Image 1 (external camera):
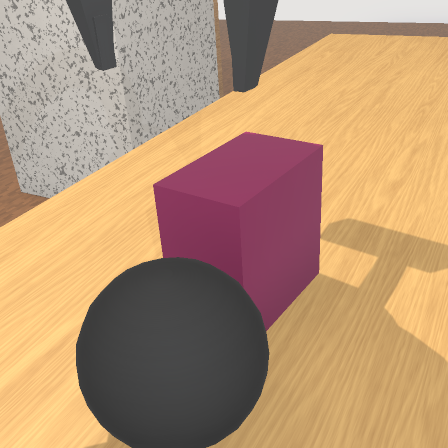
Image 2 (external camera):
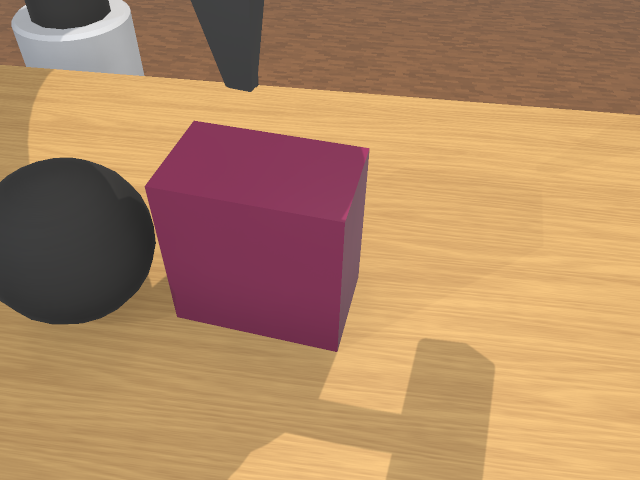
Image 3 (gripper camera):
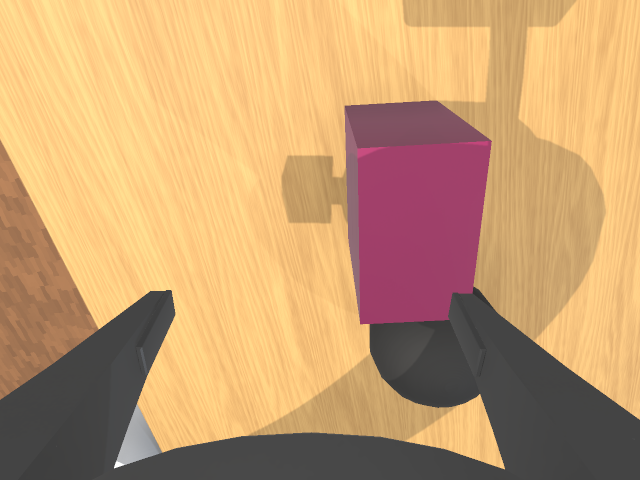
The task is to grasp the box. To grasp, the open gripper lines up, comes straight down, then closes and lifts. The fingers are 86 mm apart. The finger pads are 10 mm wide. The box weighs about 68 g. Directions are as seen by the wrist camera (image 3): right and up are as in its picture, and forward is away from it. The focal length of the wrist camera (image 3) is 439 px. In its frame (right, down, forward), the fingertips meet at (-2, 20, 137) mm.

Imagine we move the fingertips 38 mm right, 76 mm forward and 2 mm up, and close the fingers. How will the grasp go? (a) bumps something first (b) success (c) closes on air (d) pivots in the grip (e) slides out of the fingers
b

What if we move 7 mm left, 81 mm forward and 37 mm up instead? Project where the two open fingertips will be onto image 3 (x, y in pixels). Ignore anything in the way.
(213, 203) and (386, 205)

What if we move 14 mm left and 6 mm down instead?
(129, 322) and (405, 324)

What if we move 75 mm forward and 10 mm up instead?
(225, 259) and (404, 261)

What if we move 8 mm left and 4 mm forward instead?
(154, 300) and (423, 302)
